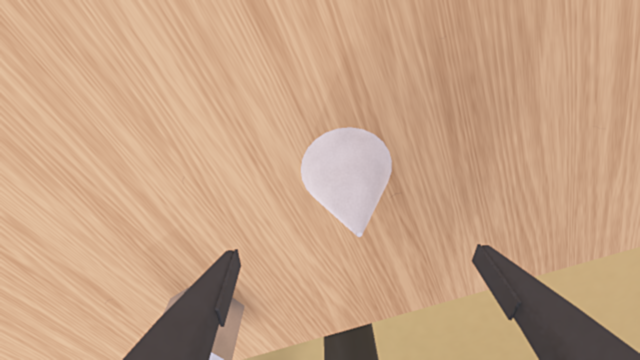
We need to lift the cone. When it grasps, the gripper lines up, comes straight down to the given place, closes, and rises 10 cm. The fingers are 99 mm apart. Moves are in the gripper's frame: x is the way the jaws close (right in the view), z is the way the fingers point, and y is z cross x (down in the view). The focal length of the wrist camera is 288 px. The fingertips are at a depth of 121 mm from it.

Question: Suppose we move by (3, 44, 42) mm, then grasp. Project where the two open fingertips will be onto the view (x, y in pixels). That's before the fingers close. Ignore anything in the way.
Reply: (270, 257) and (427, 254)

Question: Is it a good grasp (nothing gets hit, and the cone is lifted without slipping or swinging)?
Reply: No.

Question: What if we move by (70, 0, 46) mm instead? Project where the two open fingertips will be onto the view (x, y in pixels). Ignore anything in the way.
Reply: (383, 193) and (558, 190)

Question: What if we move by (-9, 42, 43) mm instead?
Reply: (250, 255) and (408, 251)
